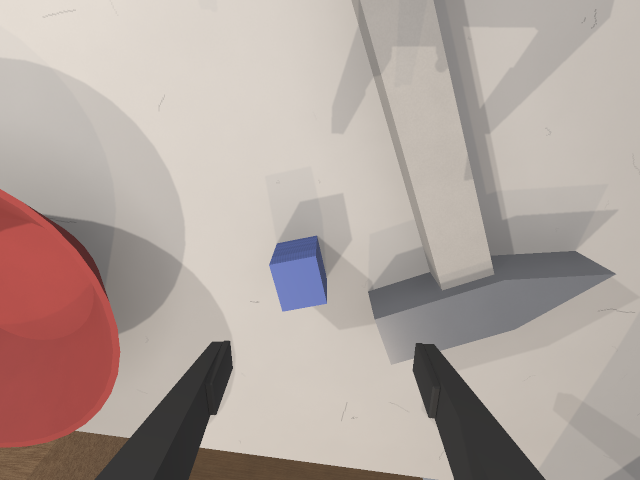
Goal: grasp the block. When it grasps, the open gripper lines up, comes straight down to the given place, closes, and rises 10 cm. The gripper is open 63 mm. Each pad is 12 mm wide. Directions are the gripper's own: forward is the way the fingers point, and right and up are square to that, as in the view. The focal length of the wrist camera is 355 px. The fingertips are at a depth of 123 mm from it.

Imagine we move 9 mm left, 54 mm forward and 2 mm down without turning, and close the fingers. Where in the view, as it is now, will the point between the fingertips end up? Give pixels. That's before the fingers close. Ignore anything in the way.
(305, 287)

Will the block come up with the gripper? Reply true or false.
false
